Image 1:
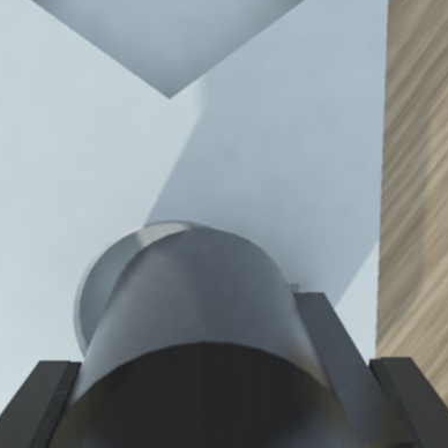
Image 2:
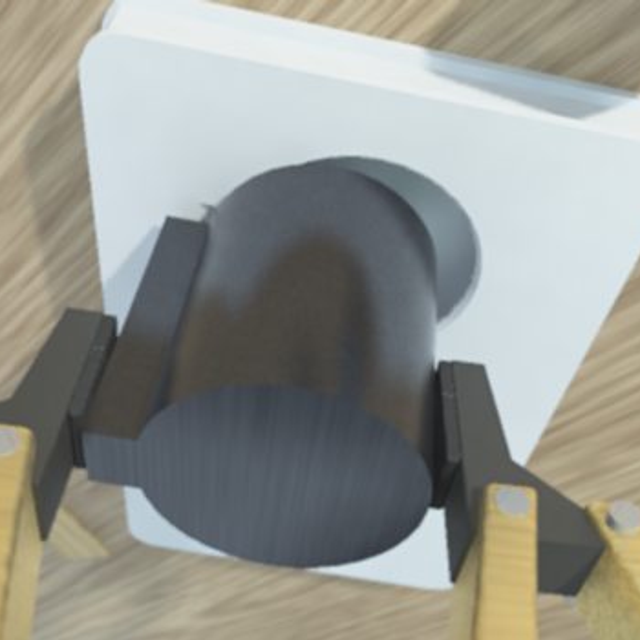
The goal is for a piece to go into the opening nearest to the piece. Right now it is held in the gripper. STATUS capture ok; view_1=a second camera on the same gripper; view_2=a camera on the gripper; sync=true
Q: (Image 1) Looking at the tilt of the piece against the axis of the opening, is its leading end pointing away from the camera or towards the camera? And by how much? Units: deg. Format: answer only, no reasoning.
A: towards, 3 degrees
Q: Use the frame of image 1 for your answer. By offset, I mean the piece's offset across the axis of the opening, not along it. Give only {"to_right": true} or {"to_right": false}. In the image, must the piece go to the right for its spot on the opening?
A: {"to_right": false}
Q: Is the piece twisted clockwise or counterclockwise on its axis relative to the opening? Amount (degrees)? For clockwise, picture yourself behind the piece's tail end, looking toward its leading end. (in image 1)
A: 0 degrees
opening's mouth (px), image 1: x=172, y=316
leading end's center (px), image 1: x=201, y=318
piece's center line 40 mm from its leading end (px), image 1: x=204, y=443
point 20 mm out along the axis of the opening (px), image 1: x=168, y=359
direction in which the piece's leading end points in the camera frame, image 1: [-0.07, -0.17, 0.98]
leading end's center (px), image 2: x=320, y=268
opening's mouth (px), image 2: x=358, y=264
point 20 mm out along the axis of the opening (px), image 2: x=347, y=344
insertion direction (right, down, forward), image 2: [0.08, -0.78, 0.62]
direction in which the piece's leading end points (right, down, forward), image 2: [0.07, -0.76, 0.65]
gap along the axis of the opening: 2.6 mm
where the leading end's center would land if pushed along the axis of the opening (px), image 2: x=322, y=259
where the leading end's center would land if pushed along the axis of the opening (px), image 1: x=201, y=313
